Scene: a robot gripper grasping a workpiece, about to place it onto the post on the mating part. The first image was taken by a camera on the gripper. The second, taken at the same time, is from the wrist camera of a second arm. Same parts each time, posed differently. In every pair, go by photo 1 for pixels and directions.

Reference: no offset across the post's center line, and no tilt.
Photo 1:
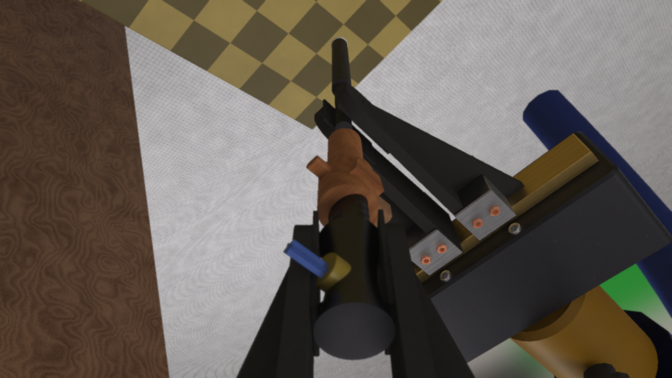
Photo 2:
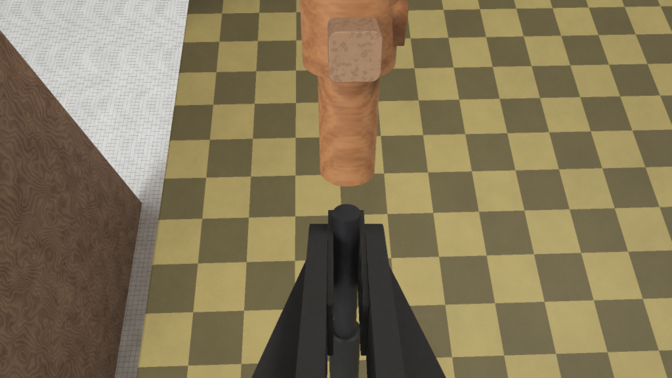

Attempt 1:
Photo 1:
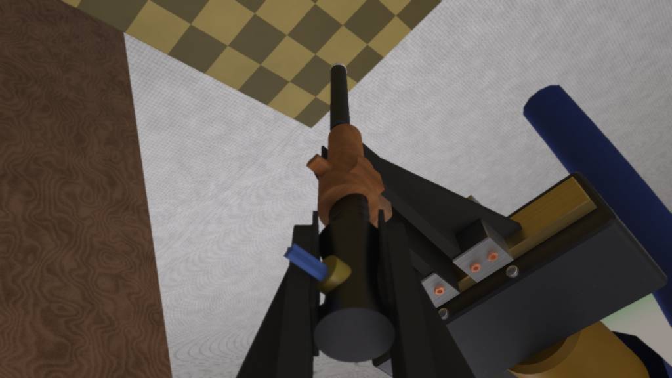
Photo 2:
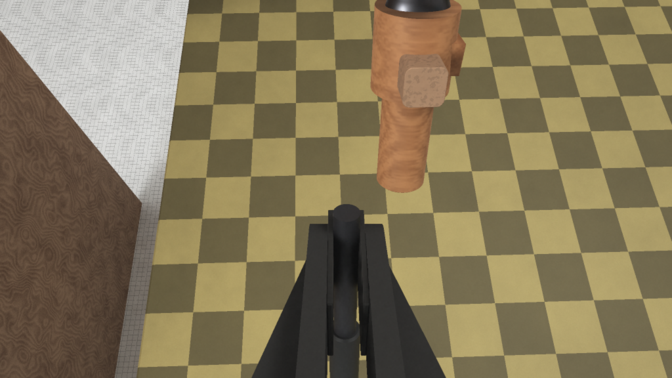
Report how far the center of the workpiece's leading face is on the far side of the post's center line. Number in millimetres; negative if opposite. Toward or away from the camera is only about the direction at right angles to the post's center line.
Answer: -16.8
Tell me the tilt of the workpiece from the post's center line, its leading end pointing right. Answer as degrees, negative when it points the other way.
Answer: 0.1
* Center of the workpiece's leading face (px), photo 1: (344, 138)
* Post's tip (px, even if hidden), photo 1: (342, 182)
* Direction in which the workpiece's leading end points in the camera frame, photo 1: [-0.01, -0.55, 0.84]
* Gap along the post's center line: 0.2 mm
